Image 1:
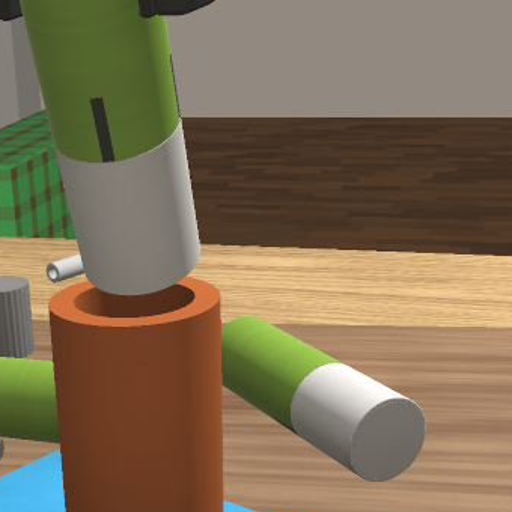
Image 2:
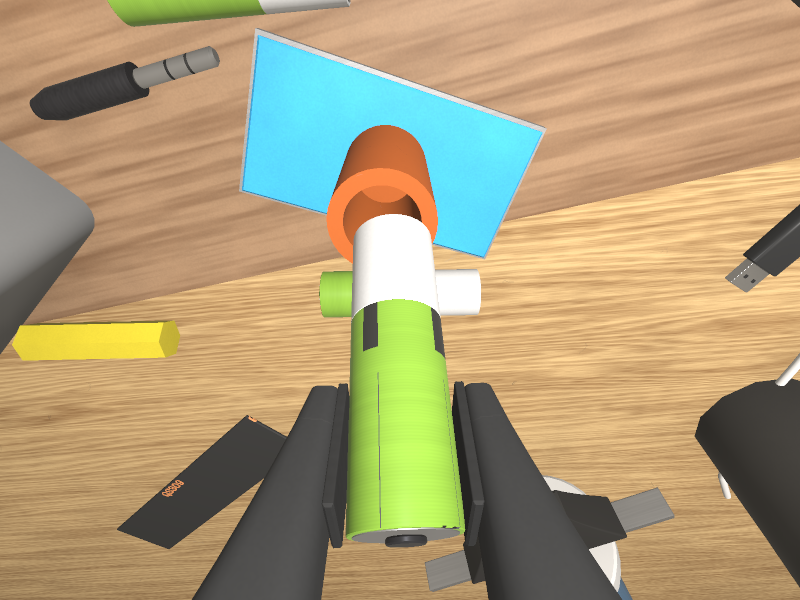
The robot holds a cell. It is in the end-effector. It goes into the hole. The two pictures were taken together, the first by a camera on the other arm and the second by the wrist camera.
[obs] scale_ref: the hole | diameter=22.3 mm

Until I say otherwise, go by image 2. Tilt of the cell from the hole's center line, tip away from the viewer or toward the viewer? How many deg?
21° toward
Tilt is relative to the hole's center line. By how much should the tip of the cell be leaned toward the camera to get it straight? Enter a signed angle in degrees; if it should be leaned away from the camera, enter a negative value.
-21°
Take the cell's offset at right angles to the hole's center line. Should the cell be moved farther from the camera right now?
No
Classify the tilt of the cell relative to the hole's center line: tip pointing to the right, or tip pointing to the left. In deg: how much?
3° left
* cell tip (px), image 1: [142, 260]
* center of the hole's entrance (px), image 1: [134, 298]
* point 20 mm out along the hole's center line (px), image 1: [128, 187]
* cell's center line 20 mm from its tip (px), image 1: [122, 161]
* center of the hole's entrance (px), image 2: [382, 223]
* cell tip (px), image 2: [392, 241]
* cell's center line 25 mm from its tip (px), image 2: [396, 319]
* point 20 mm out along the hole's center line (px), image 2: [380, 257]
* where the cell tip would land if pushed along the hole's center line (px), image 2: [392, 229]
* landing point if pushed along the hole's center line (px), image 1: [144, 302]
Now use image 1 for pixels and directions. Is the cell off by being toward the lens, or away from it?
Toward the lens, 3 mm.
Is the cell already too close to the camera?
Yes
